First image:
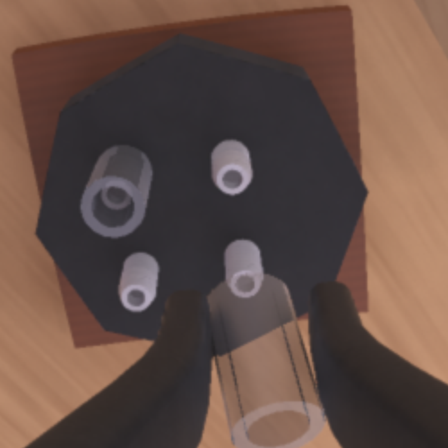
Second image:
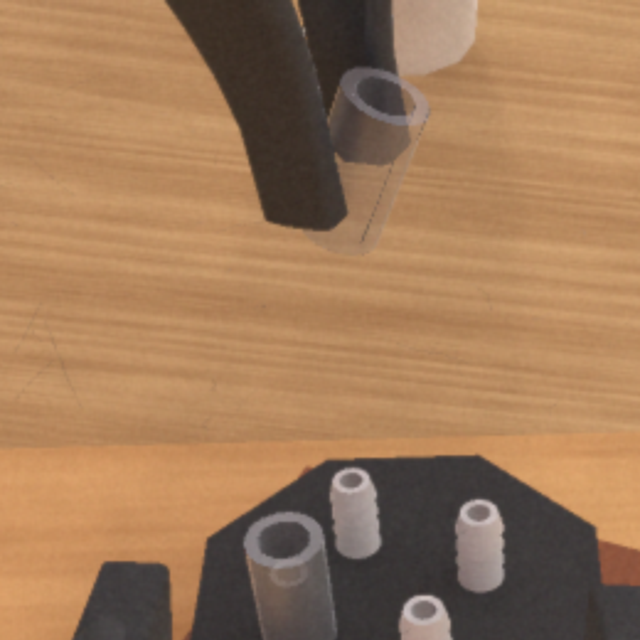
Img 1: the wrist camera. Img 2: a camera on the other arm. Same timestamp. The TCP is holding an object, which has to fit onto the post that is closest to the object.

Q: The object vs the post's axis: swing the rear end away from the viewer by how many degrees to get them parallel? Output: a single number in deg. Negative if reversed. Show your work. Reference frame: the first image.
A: Leading end at (246, 302)
20 mm back along its center line: (269, 394)
If it were straight, that would be at (252, 361)
The difference has a component of 40.3 px away from the viewer
At about 5.38 px/mm, that's 40.3 / 5.38 = 7.5 mm
Its rear end leans asin(7.5 / 20) = 22° that way, so its leading end points toward the viewer
So: -22

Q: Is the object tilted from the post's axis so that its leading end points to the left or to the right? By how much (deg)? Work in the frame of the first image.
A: left, 6°

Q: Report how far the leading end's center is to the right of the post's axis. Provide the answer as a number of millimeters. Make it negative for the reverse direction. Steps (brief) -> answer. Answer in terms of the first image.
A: Leading end at (246, 302), post at (232, 179)
Gap along the axis ≈ 60.0 mm
Pushed straight on, it lands at (235, 190)
Its miss has a component of 1.4 px to the right
Scale that way ≈ 4.14 px/mm
Offset = 1.4 / 4.14 = 0.3 mm
So: 0.3

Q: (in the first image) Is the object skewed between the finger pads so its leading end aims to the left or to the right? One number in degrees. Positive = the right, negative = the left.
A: -9

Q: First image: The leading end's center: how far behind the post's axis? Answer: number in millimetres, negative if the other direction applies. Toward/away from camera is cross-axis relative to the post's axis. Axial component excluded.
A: 2.9

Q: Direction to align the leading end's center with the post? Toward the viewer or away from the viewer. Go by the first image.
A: toward
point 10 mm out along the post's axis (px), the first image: (233, 192)
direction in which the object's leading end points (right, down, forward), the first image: [-0.22, -0.77, 0.59]
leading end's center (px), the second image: (337, 227)
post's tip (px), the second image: (351, 480)
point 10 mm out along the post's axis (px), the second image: (346, 443)
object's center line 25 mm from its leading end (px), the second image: (382, 105)
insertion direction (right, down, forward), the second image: [0.04, 0.68, 0.73]
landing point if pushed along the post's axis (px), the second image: (364, 482)

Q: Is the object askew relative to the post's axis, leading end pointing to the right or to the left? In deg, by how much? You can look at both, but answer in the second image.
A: left, 22°

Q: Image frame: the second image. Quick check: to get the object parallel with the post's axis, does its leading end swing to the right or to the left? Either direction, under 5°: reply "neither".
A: right
